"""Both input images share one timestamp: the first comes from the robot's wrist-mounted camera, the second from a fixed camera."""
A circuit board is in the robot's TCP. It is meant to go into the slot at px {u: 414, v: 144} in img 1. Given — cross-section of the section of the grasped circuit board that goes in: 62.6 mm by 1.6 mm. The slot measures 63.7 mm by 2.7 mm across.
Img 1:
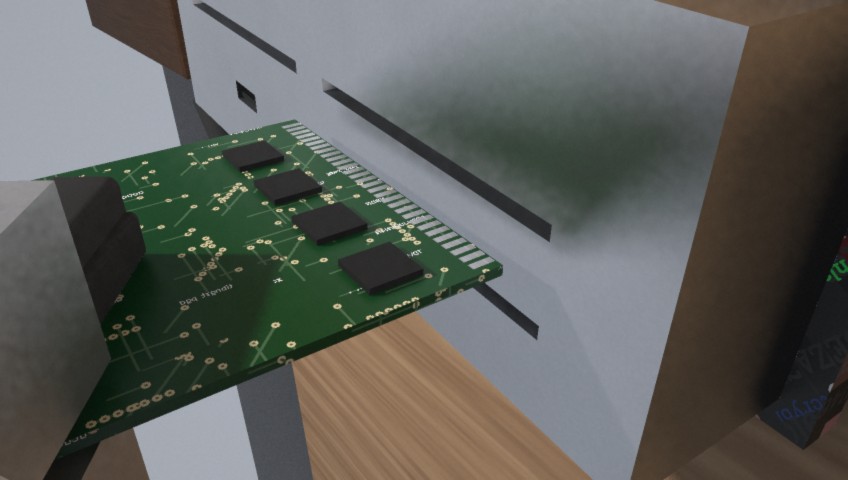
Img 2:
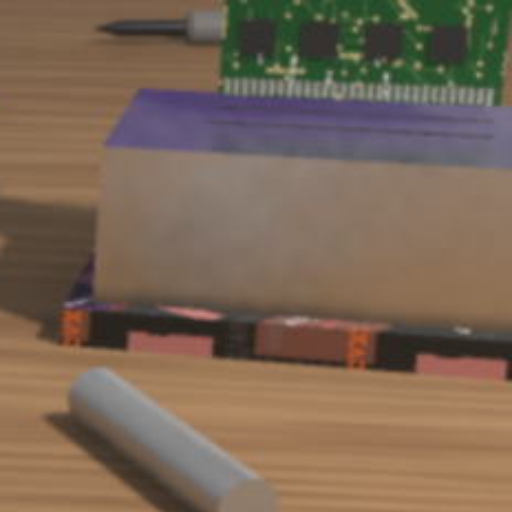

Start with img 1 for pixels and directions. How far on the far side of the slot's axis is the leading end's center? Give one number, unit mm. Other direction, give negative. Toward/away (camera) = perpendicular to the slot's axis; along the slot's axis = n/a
4.3

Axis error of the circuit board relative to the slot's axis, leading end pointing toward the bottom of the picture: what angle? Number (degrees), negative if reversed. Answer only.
0

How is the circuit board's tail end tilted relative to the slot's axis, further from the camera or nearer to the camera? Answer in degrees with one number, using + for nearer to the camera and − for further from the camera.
0

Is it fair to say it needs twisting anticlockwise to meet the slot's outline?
No

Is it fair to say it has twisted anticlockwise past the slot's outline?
Yes

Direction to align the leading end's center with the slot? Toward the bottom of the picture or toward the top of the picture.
Up

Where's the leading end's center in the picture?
(379, 182)

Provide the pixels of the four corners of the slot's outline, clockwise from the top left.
(322, 77), (551, 224), (549, 242), (323, 91)

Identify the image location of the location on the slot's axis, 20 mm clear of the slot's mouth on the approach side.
(300, 176)

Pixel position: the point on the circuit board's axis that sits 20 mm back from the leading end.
(264, 216)

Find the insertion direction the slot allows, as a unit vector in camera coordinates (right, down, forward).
[0.83, -0.30, 0.48]

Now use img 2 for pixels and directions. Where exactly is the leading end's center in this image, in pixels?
(357, 100)

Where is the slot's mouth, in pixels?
(346, 129)

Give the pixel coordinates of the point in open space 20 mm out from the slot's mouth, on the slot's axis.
(354, 41)

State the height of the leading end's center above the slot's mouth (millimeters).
5.6 mm

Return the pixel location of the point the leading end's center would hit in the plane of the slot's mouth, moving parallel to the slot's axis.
(355, 124)

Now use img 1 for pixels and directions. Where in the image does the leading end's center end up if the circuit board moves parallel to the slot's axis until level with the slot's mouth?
(408, 173)

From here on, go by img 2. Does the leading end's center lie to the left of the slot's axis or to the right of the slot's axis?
Right

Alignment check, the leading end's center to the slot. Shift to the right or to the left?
Left
